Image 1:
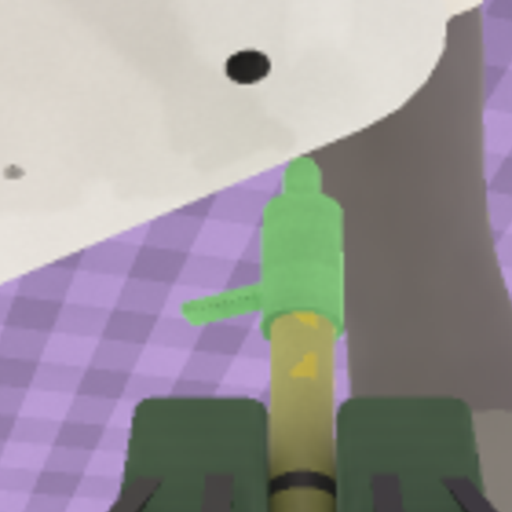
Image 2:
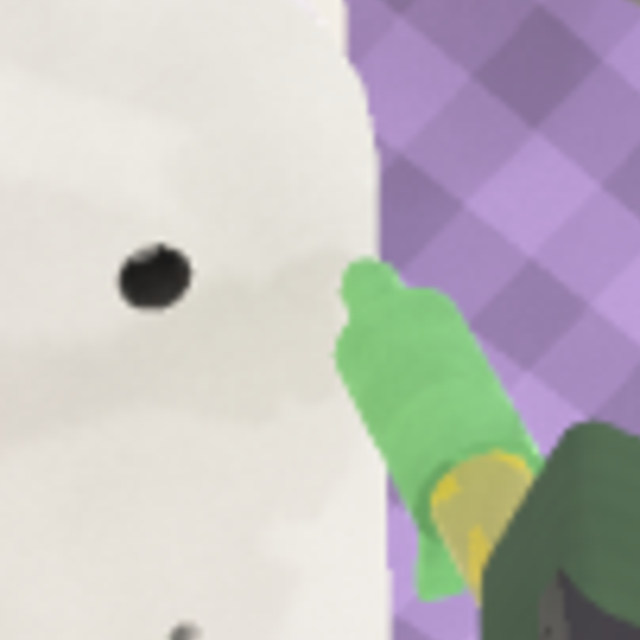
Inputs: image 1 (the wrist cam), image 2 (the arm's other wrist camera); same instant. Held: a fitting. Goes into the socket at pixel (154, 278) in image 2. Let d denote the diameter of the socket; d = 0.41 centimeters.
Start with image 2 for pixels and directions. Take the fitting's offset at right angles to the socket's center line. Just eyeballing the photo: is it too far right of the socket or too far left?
It's too far right.

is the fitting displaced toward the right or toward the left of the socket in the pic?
toward the right

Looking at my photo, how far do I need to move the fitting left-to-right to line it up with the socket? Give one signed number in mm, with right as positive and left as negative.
-11 mm

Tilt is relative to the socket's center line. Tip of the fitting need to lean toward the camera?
No

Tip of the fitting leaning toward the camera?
Yes

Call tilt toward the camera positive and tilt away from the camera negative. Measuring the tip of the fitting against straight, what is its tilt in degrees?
+10°

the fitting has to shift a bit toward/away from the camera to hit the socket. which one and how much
toward, 4 mm
